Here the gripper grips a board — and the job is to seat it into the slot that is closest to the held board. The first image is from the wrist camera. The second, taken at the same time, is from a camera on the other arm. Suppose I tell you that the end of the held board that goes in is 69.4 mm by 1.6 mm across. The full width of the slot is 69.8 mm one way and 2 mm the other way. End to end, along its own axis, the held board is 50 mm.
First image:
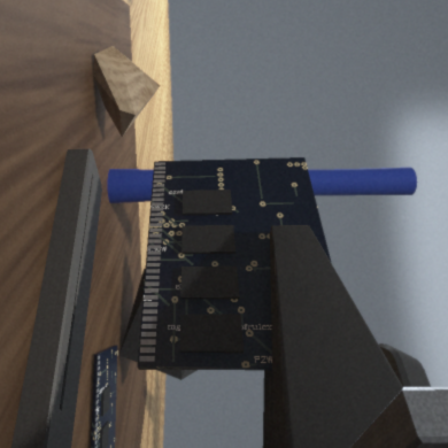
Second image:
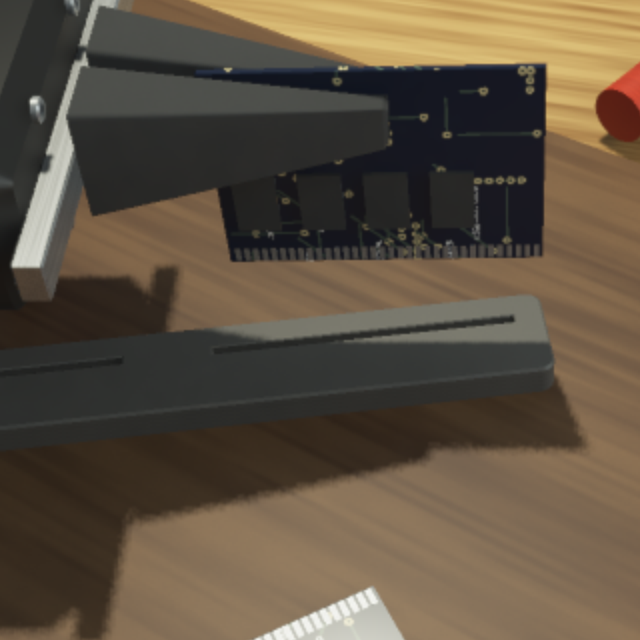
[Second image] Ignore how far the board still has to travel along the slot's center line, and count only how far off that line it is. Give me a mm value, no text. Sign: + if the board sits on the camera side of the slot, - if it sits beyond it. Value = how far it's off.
-4.2
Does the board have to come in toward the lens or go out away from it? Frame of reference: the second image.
in
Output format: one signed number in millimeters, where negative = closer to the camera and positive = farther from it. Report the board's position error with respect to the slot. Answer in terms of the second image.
4.2
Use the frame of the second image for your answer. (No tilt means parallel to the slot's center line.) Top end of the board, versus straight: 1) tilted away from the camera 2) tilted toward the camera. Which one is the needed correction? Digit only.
2
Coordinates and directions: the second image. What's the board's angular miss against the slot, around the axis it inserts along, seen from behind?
8 degrees clockwise
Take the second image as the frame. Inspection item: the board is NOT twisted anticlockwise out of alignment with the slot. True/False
True
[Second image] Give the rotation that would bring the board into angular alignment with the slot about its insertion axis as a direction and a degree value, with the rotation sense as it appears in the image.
anticlockwise 8 deg
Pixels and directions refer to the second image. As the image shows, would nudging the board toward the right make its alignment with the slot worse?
Yes
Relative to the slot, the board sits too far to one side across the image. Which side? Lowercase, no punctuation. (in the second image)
right
